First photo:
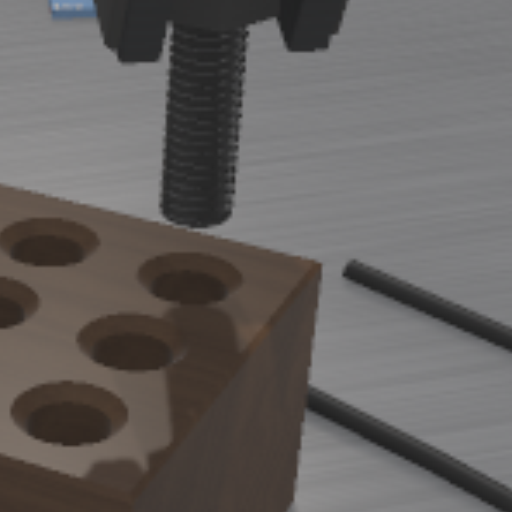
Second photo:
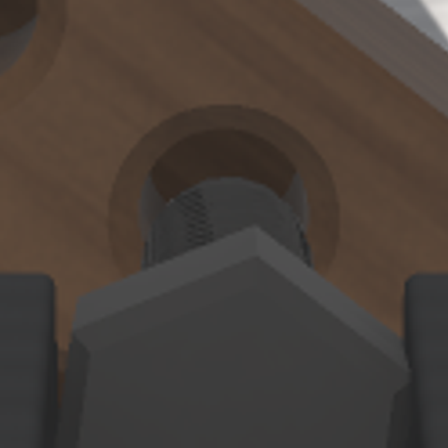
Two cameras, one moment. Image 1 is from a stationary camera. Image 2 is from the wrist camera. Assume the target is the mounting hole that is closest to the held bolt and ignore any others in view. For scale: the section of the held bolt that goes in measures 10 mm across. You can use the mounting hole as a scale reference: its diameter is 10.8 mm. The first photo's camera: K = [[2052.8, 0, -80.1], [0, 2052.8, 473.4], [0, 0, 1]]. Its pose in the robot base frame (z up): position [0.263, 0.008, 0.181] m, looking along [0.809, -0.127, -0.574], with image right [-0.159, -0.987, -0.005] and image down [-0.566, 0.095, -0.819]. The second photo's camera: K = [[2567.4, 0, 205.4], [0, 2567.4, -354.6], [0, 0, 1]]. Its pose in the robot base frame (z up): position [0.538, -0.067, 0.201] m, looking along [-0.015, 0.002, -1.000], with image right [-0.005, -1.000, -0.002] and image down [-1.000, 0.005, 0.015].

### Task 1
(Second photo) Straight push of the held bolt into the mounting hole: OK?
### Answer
Yes. It's lined up and straight, so slide it straight in.
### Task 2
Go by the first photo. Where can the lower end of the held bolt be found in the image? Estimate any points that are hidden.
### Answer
(195, 212)
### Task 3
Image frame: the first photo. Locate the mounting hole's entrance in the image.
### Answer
(189, 277)
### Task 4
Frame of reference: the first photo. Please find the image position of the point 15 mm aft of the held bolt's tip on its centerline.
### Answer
(203, 109)
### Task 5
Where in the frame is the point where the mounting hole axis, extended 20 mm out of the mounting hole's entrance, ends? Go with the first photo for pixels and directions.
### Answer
(200, 144)
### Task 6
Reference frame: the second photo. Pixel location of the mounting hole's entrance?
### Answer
(223, 220)
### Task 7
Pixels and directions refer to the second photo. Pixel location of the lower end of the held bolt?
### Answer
(227, 259)
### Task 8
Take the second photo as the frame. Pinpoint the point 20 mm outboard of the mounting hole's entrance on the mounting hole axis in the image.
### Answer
(225, 307)
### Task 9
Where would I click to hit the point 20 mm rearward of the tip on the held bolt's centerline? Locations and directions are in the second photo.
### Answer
(228, 357)
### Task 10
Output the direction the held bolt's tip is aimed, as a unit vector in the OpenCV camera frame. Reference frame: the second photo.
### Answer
[0.01, -0.01, 1.00]
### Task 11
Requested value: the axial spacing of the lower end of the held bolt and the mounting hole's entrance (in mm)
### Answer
10.0
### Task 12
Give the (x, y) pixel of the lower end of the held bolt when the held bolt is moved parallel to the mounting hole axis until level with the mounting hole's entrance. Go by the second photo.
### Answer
(226, 218)
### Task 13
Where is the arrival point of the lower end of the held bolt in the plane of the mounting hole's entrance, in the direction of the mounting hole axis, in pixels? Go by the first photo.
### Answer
(190, 277)
